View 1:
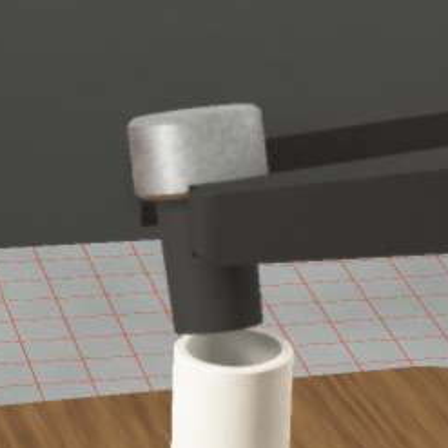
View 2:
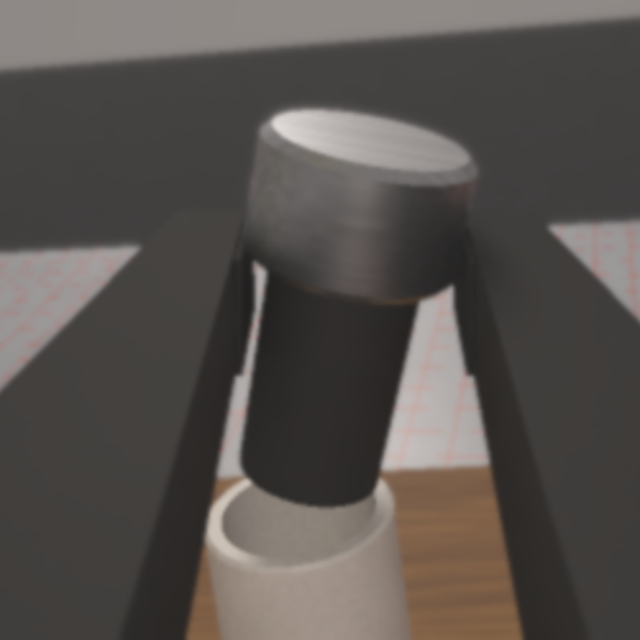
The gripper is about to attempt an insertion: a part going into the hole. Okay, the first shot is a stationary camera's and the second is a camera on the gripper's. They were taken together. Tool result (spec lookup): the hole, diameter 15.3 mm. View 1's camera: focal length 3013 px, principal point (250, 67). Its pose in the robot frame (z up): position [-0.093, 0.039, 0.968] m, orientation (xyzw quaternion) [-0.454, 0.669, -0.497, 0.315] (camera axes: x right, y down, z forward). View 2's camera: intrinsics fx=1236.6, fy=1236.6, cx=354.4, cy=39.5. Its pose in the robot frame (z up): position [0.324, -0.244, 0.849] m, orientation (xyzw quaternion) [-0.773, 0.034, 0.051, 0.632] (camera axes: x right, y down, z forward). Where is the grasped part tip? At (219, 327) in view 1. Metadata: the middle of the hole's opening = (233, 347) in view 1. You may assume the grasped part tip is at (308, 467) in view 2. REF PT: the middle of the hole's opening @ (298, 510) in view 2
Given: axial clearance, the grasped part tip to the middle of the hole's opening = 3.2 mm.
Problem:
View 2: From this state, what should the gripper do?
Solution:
Swing the part's tail end 17.4 degrees to the left, pivoting on its bottom. Shift the part 1.6 mm to the left and 1.9 mm toward the viewer. Then slide it straight in.
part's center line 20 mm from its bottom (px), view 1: (203, 201)
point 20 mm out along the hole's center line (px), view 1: (237, 228)
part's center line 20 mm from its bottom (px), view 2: (344, 278)
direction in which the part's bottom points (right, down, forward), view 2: [-0.18, 0.97, 0.17]
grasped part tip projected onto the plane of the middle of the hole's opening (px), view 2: (312, 497)
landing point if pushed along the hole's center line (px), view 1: (218, 345)
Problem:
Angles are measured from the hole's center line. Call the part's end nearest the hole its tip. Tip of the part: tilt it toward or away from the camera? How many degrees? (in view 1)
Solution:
Away, 15.3°
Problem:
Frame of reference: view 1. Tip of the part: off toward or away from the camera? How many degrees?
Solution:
Toward, 15.3°
